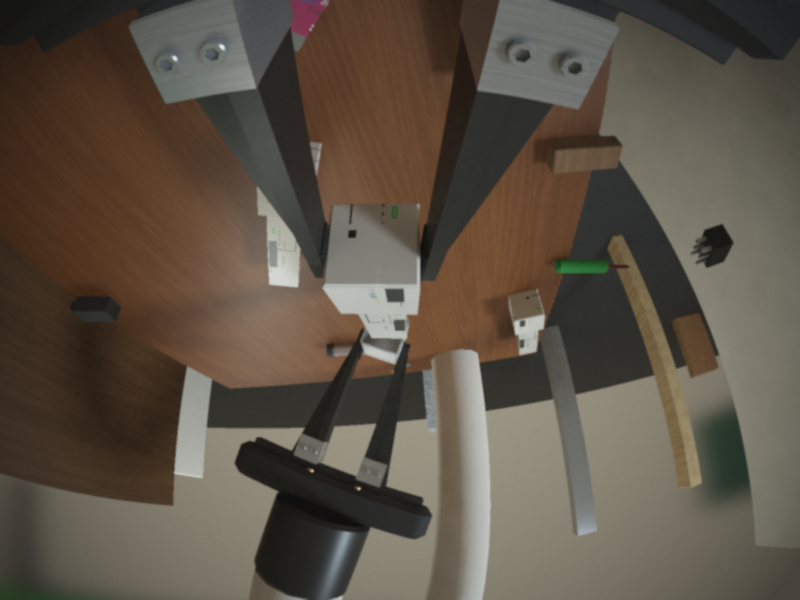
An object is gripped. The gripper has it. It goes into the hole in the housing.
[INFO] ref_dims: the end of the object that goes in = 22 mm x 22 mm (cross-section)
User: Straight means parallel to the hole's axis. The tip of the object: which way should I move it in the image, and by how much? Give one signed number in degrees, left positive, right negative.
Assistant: 3°
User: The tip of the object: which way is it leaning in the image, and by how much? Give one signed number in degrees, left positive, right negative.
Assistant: -3°
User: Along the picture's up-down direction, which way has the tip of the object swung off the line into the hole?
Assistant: Upward
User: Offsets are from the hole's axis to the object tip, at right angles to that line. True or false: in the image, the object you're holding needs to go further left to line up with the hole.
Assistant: True
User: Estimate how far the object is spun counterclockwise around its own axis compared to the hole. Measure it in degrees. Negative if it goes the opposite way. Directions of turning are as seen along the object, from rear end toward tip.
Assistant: 18
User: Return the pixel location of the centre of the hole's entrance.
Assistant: [385, 330]
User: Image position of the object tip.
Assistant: [389, 321]
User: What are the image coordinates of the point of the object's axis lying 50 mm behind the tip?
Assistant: [384, 299]
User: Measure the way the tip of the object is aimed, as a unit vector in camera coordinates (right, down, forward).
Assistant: [0.02, 0.28, 0.96]
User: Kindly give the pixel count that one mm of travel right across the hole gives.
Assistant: 1.5
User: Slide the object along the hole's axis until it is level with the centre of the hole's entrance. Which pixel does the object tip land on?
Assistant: [389, 328]
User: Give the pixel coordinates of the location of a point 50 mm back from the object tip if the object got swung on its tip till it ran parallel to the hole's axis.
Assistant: [390, 293]
